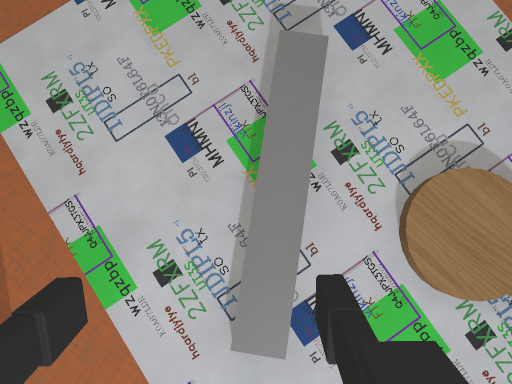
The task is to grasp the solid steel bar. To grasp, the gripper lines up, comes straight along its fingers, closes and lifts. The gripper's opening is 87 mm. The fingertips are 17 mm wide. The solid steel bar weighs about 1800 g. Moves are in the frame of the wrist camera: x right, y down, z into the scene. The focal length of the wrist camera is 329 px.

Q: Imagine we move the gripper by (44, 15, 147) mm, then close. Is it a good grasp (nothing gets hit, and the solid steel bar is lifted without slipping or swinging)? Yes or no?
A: No

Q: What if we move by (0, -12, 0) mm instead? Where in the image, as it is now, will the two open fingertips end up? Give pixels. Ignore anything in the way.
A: (85, 269) and (315, 267)

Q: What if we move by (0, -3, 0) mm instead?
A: (85, 291) and (315, 289)

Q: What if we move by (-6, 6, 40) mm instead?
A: (114, 285) and (288, 283)
